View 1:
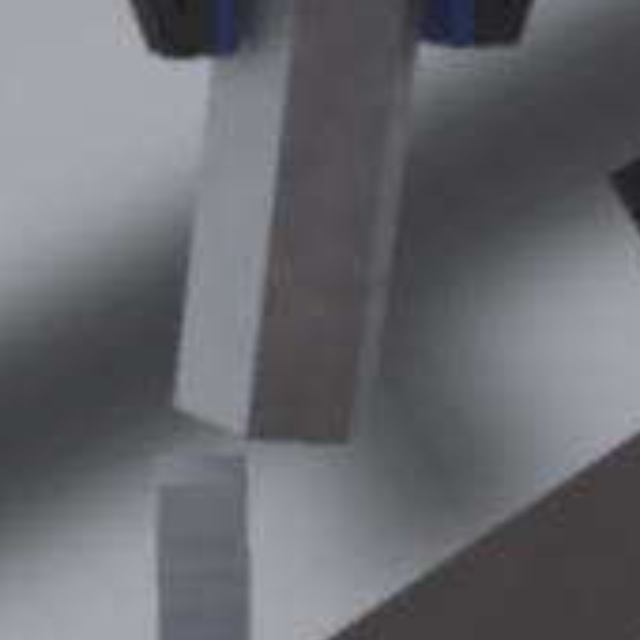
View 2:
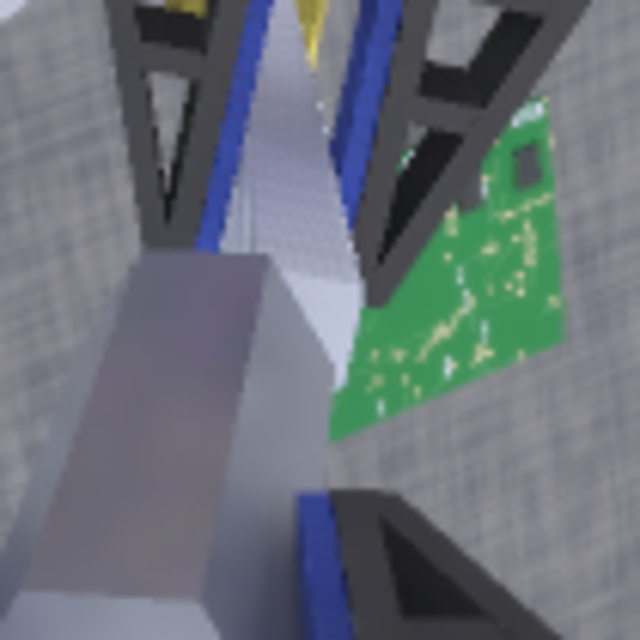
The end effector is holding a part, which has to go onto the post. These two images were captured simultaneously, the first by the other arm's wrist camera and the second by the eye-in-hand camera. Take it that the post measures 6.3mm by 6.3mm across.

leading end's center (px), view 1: [273, 414]
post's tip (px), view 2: [298, 328]
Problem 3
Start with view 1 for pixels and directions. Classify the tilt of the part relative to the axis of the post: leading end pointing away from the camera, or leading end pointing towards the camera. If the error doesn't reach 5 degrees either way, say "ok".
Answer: ok
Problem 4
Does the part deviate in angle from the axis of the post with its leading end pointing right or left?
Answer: left
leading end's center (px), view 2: [205, 358]
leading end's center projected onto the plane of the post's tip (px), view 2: [204, 334]
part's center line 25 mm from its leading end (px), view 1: [315, 59]
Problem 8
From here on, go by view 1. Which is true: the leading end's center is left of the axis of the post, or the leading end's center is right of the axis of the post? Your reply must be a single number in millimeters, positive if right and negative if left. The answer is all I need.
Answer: 5
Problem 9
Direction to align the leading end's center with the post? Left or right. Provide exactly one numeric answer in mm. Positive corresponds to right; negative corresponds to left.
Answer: -5
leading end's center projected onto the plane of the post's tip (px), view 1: [274, 461]
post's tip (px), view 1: [201, 468]
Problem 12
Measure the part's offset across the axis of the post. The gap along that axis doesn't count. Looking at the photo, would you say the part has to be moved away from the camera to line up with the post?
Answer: No
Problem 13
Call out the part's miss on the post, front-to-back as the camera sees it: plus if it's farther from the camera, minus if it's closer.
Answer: +2 mm
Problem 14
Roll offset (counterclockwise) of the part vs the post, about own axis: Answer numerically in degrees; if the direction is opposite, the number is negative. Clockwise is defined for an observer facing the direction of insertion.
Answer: 12
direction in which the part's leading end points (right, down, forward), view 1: [-0.10, 0.98, 0.15]
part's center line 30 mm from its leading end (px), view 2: [143, 610]
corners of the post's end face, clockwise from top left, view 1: [156, 454], [245, 453], [248, 484], [154, 484]
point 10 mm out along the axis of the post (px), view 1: [198, 328]
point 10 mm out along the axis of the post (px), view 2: [311, 402]
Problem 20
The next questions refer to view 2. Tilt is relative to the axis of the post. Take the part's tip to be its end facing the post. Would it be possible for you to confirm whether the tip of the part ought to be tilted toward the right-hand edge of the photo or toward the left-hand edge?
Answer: It ought to be tilted toward the left-hand edge.
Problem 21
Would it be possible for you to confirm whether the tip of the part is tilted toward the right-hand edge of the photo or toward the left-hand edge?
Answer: It is tilted toward the right-hand edge.
